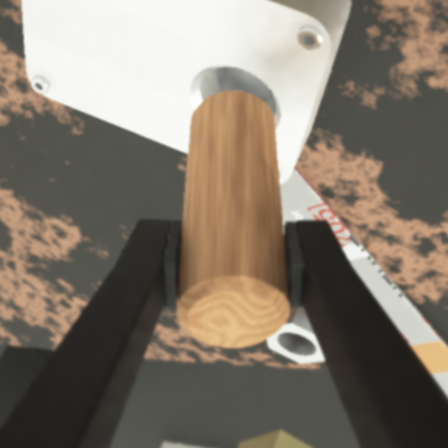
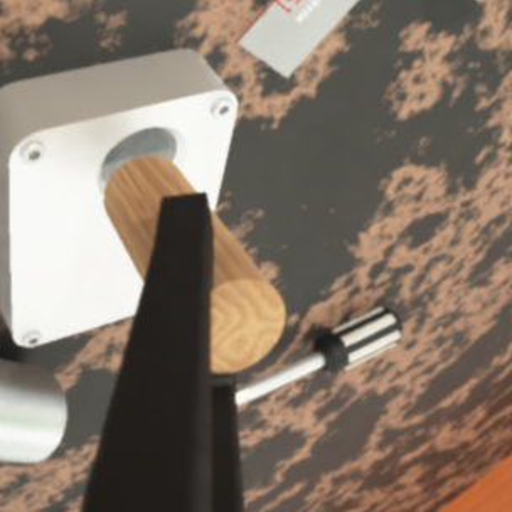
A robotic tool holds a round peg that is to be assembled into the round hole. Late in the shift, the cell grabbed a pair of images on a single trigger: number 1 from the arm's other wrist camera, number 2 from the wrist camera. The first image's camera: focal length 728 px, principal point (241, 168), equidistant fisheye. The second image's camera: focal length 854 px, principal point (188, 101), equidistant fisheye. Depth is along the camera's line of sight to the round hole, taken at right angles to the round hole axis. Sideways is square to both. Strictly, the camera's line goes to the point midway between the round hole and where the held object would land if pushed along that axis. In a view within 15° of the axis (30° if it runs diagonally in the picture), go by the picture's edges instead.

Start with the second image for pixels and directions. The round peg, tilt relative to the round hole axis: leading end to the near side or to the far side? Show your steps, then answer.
If it were straight, the round peg would be seen about 53° from end-on
It's seen about 30° from end-on
Its tail end leans 53 - 30 = 23° to the near side, so its leading end points to the far side
Answer: Far side
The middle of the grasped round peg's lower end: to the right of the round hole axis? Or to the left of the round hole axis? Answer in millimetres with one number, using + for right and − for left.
-3.6
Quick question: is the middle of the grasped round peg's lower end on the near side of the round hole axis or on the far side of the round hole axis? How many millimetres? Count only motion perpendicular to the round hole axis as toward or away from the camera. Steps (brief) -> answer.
The second image: leading end at (143, 192), round hole at (142, 165)
The first image: leading end at (232, 121), round hole at (234, 104)
Let g be the gap along the axis, d the offset away from the second image's camera, and s the offset to the right in the second image
s ≈ -3.6 mm
In the second image it looks 5.5 mm out along the axis: 0.78 g + 0.63 d + 0.01 s = 5.5
In the first image it looks 1.6 mm across the axis (right is positive): -0.75 d + 0.66 s = 1.6
Solving: g = 11.4 mm, d = -5.3 mm
Answer: Near side, 5.3 mm
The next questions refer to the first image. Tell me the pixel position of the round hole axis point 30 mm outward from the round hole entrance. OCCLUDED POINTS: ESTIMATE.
(189, 182)
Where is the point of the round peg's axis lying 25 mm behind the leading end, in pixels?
(232, 187)
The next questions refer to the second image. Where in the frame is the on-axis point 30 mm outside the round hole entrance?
(197, 247)
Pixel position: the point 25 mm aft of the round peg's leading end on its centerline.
(174, 239)
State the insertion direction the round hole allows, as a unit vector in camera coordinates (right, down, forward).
[-0.47, -0.60, 0.65]
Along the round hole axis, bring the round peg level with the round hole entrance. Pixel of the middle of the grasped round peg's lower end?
(123, 162)
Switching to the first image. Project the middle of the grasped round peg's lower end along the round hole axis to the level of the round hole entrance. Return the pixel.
(248, 93)
